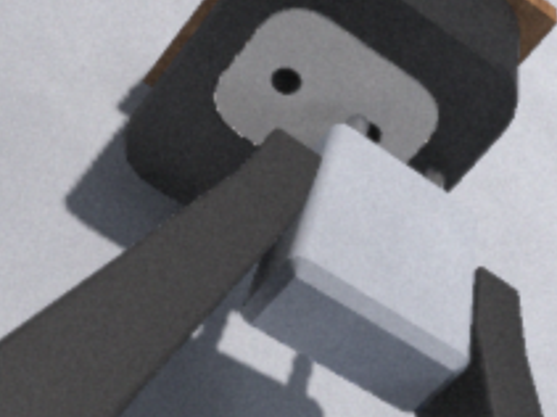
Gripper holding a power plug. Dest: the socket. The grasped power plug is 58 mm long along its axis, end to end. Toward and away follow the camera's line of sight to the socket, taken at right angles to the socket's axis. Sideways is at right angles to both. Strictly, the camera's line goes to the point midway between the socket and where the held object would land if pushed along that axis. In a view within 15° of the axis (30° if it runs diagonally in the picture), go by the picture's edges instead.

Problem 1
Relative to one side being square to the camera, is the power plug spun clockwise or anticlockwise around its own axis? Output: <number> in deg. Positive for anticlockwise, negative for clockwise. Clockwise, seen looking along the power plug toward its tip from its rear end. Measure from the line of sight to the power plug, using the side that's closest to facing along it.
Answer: -27
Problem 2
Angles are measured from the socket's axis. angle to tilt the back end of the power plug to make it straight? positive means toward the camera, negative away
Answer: +2°
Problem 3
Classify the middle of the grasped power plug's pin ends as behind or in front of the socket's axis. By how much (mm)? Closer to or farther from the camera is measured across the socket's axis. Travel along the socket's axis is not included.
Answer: Behind, 2.8 mm
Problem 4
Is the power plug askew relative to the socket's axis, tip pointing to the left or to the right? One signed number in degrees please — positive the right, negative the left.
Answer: -1
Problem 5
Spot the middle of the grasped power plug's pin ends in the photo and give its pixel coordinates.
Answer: (397, 149)
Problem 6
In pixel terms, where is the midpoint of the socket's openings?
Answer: (327, 108)
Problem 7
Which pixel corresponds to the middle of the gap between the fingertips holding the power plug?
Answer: (374, 245)
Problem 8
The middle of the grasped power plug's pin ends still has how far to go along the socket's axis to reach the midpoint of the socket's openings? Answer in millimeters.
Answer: 2.9 mm
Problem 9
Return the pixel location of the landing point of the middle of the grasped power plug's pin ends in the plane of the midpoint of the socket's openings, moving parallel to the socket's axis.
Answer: (398, 142)
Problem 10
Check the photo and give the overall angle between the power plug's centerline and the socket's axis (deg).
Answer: 2°
